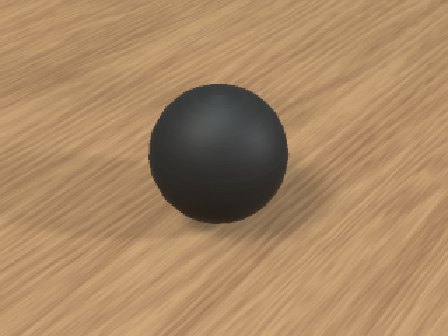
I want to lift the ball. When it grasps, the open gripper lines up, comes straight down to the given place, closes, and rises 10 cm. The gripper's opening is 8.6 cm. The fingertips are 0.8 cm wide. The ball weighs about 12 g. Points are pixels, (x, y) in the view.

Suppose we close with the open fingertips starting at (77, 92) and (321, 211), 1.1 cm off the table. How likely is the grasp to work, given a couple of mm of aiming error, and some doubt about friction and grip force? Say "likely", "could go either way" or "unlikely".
could go either way
